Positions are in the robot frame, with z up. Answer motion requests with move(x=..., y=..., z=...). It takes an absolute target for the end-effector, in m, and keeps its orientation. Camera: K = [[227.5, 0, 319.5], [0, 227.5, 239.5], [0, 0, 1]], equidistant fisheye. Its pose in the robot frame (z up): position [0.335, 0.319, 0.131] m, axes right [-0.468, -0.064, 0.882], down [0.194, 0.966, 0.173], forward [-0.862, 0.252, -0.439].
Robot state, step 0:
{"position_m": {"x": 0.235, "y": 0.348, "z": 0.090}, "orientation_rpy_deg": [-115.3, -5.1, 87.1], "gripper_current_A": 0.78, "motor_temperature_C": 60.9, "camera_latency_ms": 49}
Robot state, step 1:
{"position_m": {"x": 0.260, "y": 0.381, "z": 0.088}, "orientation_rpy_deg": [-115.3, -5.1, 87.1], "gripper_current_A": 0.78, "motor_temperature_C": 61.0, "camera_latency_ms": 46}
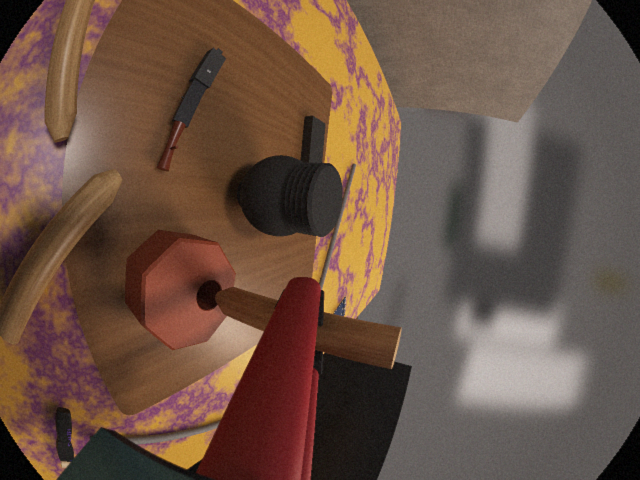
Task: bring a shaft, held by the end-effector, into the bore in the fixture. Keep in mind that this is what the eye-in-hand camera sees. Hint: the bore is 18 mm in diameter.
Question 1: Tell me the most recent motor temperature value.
61.0 C

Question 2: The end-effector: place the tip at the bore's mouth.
move(x=0.266, y=0.378, z=0.086)

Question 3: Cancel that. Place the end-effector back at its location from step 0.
move(x=0.235, y=0.348, z=0.090)
